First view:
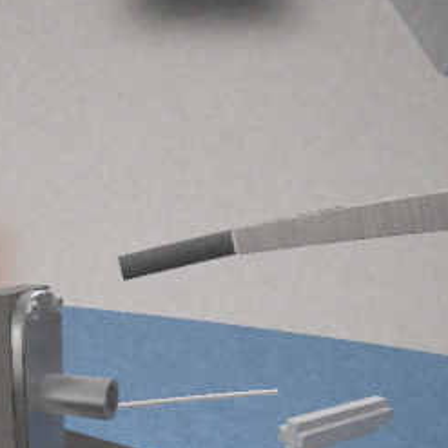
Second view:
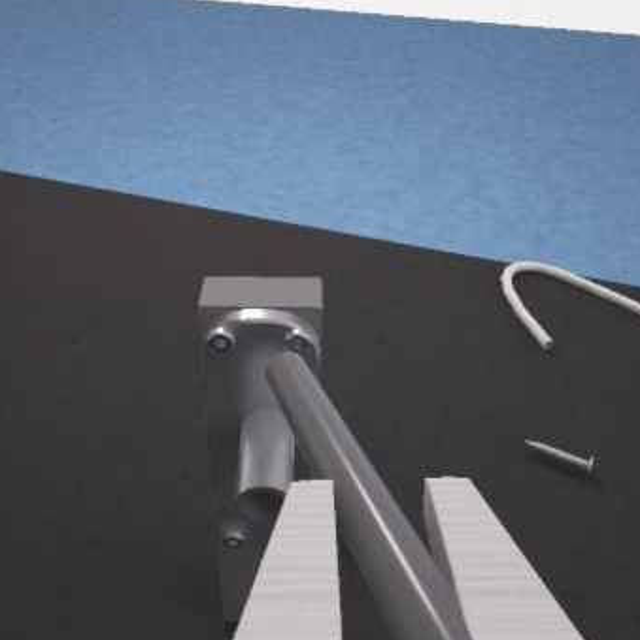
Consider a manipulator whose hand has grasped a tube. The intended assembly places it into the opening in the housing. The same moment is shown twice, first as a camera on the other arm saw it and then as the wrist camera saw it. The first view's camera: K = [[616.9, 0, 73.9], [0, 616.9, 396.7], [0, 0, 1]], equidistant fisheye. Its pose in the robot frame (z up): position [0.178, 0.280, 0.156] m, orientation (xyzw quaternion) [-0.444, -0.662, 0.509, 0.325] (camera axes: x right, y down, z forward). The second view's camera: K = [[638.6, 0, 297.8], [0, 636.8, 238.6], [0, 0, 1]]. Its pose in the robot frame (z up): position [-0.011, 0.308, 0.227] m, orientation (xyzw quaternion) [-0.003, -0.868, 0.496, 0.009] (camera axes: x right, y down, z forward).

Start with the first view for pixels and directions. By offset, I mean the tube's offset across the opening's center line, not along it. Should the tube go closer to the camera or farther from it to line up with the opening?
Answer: Farther

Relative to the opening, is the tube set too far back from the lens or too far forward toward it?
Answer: Too far forward toward the lens, 3.0 mm.

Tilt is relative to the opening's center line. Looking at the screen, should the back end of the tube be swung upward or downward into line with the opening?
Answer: downward

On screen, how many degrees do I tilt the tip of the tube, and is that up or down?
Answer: 17°, up

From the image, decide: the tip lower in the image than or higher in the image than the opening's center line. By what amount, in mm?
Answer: higher, 42.9 mm

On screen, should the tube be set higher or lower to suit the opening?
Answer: lower

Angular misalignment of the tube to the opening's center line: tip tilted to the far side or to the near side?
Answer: near side

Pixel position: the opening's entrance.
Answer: (112, 399)

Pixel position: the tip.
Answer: (121, 268)

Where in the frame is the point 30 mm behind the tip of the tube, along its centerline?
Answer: (211, 246)

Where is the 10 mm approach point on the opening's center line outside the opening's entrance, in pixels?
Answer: (140, 402)

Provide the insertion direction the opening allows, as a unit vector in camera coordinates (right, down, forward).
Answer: [-0.91, -0.09, 0.40]

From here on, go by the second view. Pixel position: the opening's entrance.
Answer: (263, 506)

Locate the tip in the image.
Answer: (285, 371)

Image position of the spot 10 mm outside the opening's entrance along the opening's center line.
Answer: (261, 546)

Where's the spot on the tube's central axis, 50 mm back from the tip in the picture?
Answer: (392, 559)

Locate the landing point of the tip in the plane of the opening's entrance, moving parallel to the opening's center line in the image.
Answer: (285, 365)

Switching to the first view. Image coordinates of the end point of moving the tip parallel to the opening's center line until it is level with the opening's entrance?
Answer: (116, 268)
